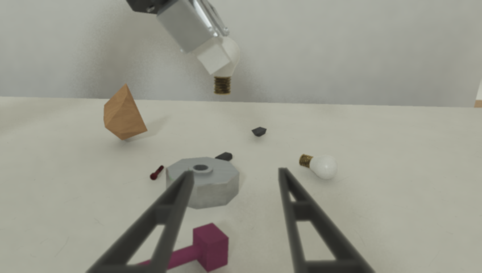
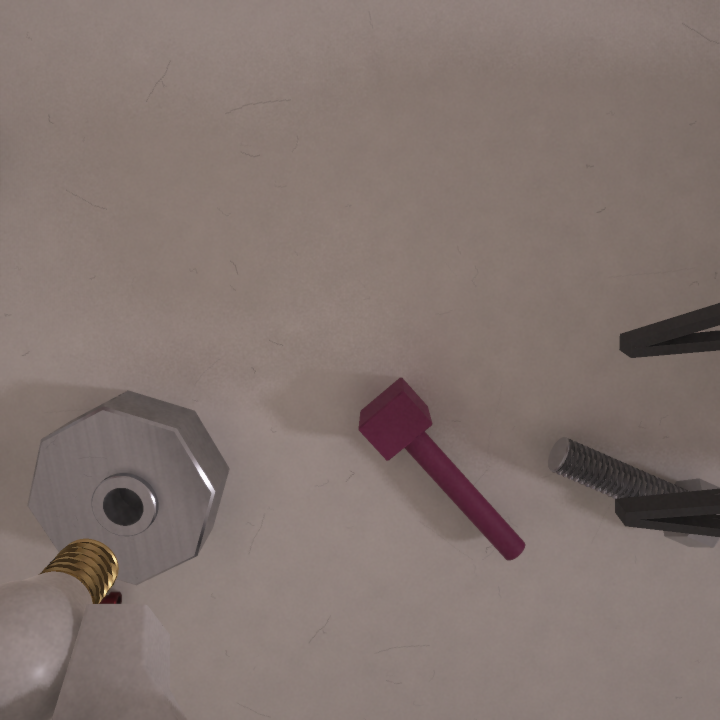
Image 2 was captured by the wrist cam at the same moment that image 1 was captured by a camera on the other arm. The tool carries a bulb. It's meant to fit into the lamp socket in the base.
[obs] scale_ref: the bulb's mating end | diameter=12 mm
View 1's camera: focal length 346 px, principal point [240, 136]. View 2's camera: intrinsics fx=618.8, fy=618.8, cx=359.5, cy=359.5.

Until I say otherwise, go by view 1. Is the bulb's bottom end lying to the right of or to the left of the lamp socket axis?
Right

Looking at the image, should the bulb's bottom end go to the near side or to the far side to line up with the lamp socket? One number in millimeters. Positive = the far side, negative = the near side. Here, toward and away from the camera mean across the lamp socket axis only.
24.6

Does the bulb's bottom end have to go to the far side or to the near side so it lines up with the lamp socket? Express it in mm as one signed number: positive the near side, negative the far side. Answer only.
-24.6
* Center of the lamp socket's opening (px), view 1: [200, 167]
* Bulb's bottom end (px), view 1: [222, 93]
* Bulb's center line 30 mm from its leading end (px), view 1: [223, 47]
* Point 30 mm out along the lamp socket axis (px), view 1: [201, 131]
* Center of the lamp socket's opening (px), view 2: [123, 506]
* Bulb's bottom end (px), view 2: [89, 564]
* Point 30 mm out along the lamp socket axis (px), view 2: [75, 558]
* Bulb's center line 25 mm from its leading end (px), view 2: [15, 653]
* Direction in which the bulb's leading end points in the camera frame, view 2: [0.03, -0.22, 0.97]
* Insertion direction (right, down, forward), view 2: [0.03, -0.21, 0.98]
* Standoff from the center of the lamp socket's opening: 64.2 mm
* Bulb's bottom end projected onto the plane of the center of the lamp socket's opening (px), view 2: [189, 448]
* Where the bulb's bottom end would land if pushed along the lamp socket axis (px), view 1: [219, 181]
